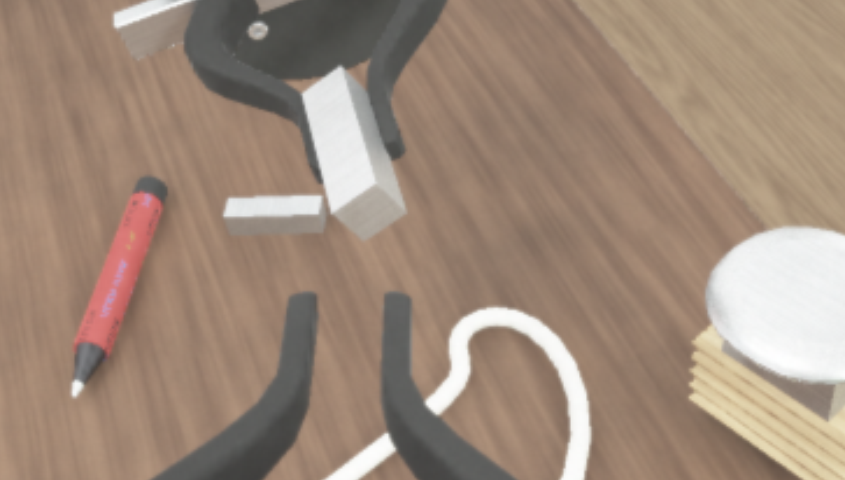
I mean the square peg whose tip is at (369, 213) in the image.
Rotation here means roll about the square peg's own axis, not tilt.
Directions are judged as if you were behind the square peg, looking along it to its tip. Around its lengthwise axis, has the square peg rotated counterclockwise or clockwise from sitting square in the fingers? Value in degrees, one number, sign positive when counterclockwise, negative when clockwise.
-19
